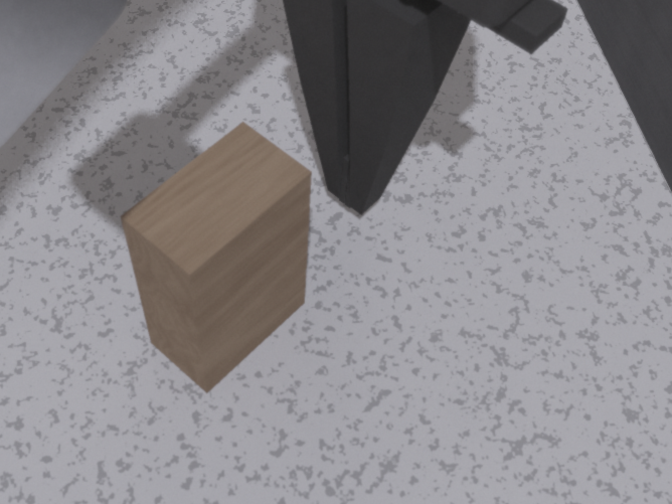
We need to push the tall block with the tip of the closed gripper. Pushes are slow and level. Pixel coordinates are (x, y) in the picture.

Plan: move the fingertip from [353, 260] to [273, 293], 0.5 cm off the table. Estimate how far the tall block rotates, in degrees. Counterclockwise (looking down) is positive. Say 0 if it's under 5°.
0
